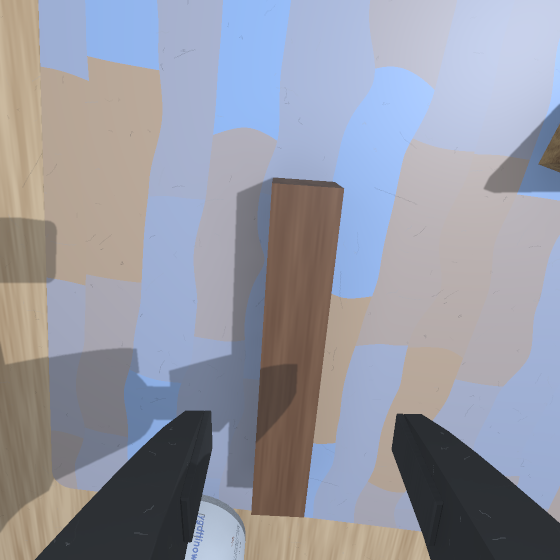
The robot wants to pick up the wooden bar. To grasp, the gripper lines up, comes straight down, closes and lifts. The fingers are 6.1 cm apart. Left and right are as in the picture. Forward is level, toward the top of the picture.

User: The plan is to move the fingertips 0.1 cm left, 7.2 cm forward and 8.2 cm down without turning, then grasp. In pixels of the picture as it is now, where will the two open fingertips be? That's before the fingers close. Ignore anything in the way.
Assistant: (229, 184) and (358, 187)

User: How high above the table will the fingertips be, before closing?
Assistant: 1.2 cm

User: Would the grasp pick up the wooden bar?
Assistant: Yes
